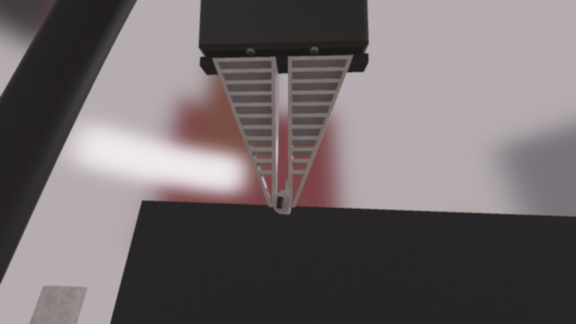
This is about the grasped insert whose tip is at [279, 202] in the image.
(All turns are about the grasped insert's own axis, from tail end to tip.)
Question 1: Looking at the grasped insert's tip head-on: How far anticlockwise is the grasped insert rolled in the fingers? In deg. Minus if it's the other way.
-5
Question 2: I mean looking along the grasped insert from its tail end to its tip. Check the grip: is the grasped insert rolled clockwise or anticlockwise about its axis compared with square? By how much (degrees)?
5° anticlockwise
